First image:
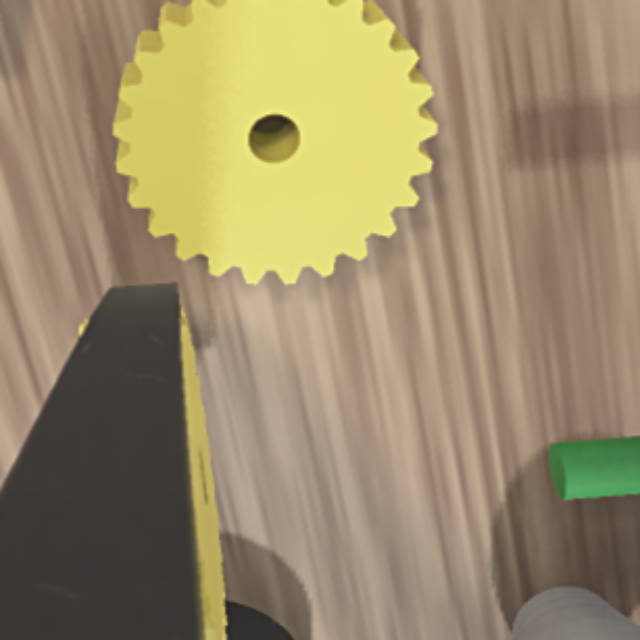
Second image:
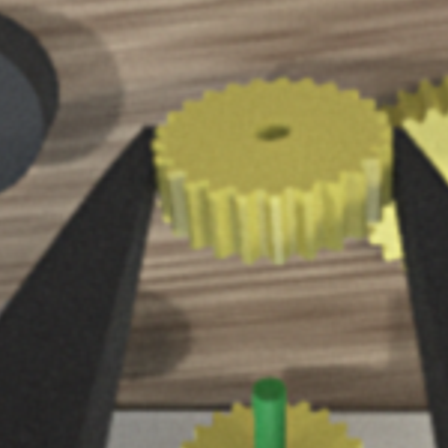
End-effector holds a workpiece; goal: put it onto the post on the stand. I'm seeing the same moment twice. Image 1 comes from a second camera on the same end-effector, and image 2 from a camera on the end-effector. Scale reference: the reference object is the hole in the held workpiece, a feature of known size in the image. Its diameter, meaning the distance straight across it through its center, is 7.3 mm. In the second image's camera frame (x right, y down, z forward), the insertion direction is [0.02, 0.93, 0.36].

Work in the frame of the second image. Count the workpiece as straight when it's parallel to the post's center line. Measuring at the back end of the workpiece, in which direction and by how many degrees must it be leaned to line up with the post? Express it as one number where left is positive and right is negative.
-2.3°
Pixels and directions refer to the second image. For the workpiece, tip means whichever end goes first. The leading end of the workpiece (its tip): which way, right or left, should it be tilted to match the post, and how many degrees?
Left, 2.3°
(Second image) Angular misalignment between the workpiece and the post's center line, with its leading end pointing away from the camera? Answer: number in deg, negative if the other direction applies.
0.1
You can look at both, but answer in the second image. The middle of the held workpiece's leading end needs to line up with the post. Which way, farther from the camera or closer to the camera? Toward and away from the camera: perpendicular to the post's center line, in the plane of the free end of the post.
closer
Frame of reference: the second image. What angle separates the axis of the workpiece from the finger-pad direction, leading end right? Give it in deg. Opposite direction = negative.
3.7
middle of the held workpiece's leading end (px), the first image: (203, 475)
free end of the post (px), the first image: (557, 470)
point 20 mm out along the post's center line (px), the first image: (401, 483)
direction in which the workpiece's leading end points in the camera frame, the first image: [0.99, -0.14, -0.07]
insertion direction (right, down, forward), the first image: [0.99, -0.10, -0.06]
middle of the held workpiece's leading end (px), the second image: (276, 192)
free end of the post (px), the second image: (269, 389)
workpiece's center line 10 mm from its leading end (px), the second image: (272, 146)
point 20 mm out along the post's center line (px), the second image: (266, 309)
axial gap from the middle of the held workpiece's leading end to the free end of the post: 45.8 mm
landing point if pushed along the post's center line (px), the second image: (280, 381)
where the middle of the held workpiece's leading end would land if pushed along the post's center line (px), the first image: (552, 446)
